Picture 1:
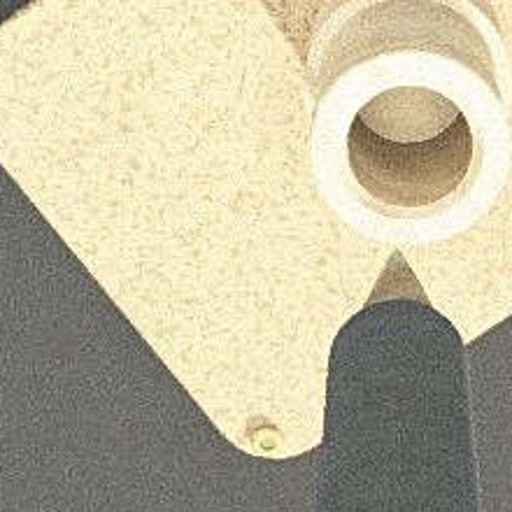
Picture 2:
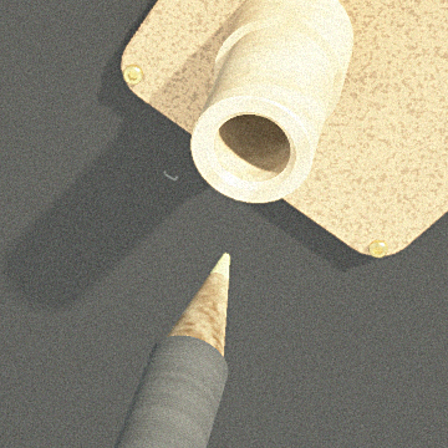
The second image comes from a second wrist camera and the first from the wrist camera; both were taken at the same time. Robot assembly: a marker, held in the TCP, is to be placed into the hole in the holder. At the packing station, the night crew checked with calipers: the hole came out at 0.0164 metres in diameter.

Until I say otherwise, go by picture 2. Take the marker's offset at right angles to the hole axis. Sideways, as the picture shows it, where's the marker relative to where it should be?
Too far right
